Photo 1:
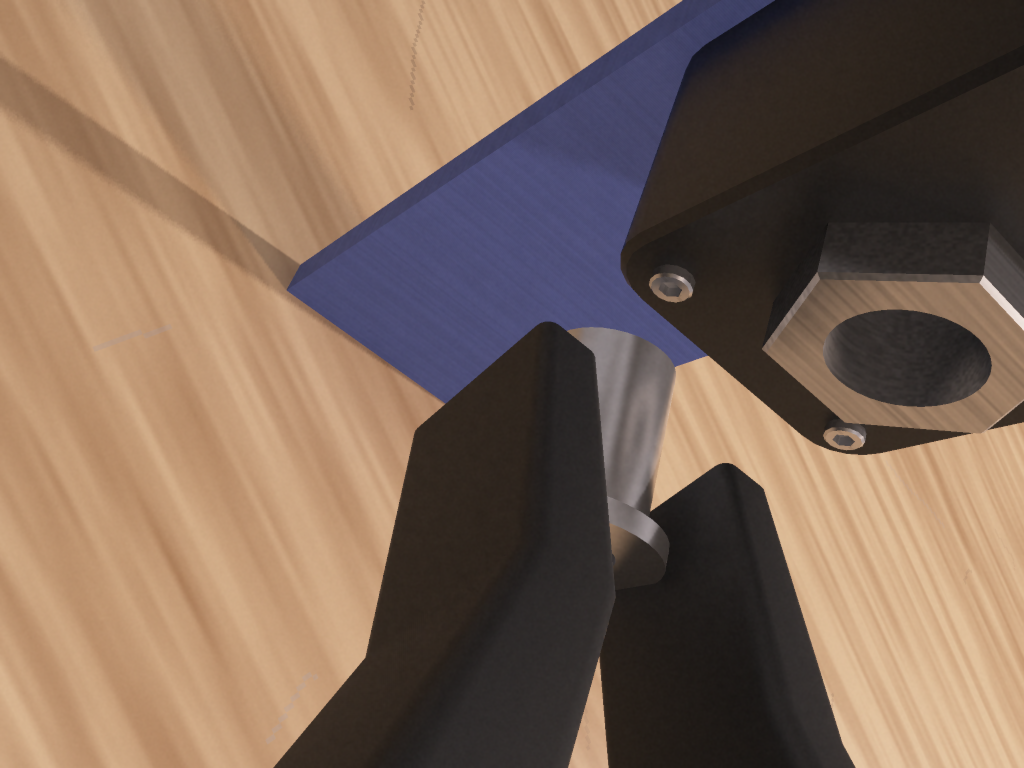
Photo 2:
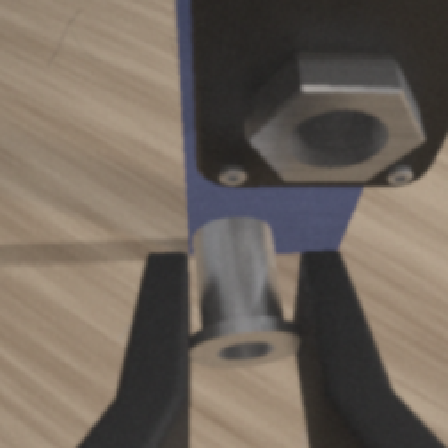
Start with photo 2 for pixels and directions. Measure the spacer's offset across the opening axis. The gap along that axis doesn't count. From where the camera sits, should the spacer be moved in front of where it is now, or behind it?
in front
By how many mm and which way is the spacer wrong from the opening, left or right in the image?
15.4 mm left
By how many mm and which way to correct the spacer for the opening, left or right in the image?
15.4 mm right
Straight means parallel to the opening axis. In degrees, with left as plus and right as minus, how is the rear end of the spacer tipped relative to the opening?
-5°
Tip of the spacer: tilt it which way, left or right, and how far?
5° to the right
